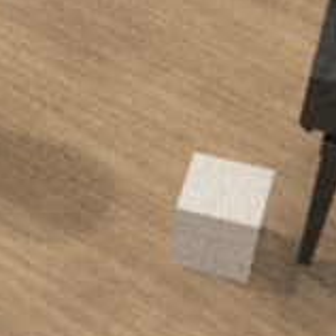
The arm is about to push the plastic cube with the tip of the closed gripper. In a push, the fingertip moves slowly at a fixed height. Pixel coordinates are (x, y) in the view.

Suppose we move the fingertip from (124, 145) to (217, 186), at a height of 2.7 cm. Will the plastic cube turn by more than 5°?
Yes
